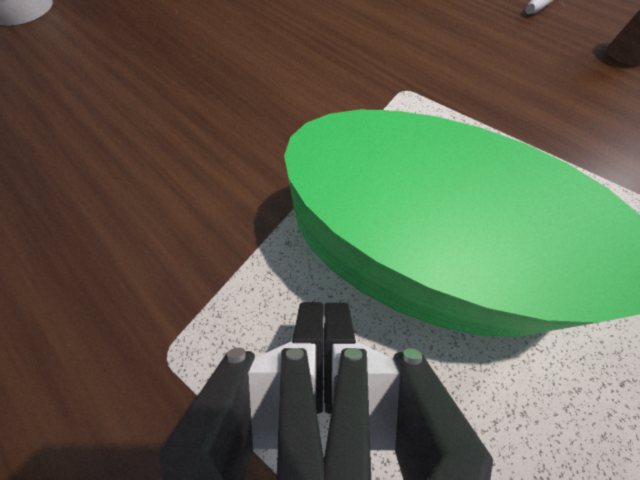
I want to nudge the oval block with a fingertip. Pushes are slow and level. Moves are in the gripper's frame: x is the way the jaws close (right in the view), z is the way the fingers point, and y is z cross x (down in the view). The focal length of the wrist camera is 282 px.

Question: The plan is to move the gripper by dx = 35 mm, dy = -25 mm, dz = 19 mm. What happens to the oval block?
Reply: It slides along with almost no turn.
